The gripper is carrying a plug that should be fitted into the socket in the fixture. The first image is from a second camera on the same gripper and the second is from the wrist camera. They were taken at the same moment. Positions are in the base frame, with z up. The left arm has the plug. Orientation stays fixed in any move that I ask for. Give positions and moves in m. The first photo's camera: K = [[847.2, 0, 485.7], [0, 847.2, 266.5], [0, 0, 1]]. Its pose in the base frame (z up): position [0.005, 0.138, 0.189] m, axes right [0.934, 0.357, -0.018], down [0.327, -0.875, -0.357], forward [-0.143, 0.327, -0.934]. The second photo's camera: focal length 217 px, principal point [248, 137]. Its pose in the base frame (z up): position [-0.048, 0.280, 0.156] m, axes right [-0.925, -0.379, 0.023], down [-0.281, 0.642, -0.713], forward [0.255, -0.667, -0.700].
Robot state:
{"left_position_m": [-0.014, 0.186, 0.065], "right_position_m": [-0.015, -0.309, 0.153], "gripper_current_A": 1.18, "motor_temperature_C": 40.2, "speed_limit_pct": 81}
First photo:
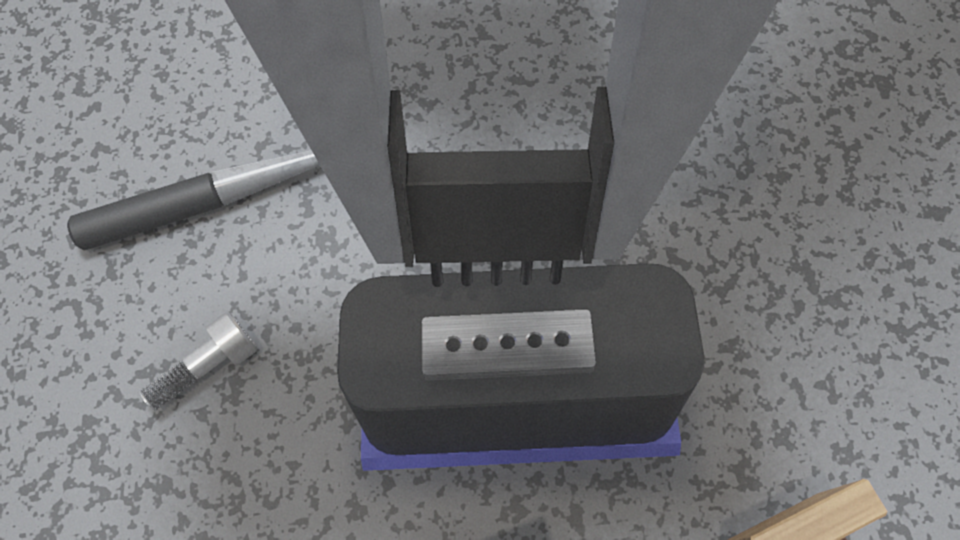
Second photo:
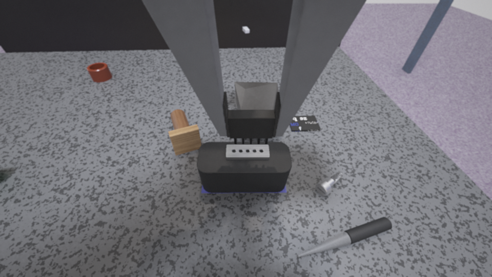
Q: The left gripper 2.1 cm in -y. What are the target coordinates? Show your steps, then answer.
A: Now at [-0.014, 0.186, 0.065]
Move by [0.000, -0.021, 0.000]
x: -0.014 + 0.000 = -0.014
y: 0.186 - 0.021 = 0.165
z: 0.065 + 0.000 = 0.065
Answer: [-0.014, 0.165, 0.065]

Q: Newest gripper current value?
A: 1.18 A

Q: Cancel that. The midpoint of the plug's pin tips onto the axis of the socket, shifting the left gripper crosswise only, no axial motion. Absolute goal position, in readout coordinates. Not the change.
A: [-0.010, 0.182, 0.066]
